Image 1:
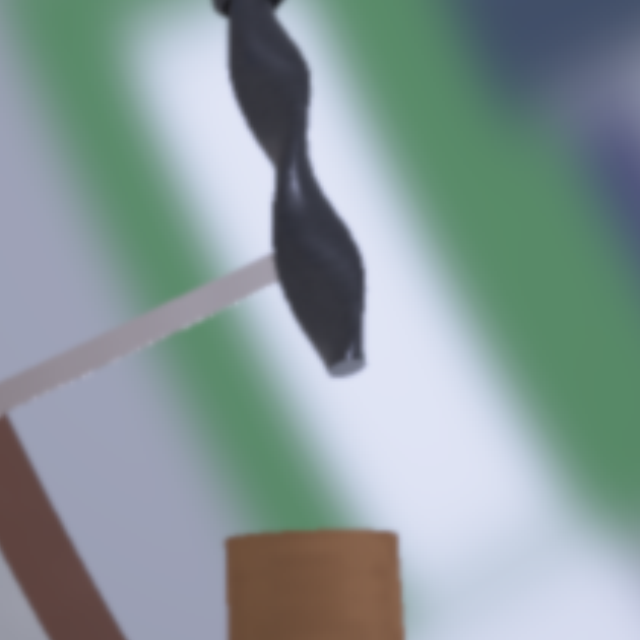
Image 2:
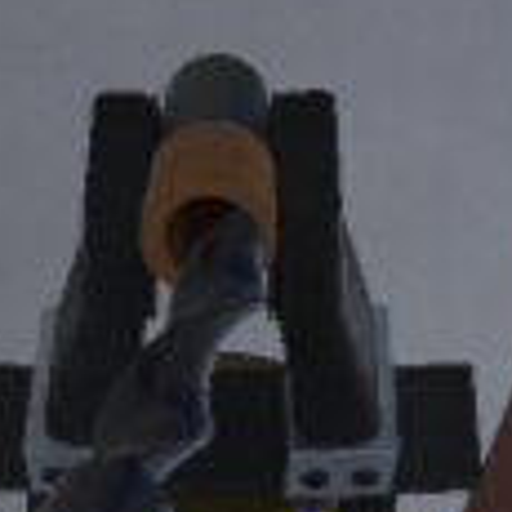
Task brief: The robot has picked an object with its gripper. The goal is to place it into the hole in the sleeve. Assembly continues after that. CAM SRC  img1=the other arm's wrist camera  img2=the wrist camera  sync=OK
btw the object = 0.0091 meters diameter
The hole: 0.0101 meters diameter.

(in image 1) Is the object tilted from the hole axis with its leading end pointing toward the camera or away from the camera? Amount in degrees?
away, 4 degrees
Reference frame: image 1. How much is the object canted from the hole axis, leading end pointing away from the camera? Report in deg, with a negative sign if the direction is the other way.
4
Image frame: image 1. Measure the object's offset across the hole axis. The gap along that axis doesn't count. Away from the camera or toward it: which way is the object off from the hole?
away
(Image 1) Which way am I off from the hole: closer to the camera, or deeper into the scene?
Deeper into the scene.
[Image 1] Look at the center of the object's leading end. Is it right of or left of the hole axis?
right
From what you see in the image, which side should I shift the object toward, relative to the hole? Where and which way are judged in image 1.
The left
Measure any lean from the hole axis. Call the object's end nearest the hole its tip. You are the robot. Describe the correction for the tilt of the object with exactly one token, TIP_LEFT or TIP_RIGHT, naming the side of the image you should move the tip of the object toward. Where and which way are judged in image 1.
TIP_LEFT
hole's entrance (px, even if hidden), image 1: (311,538)
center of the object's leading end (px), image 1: (347,368)
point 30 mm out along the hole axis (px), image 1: (300,232)
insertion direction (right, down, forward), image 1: [0.06, 0.86, -0.51]
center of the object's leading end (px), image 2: (243,247)
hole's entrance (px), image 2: (208,236)
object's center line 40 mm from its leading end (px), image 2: (130,474)
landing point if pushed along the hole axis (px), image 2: (243,189)
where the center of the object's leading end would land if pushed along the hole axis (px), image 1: (356,541)
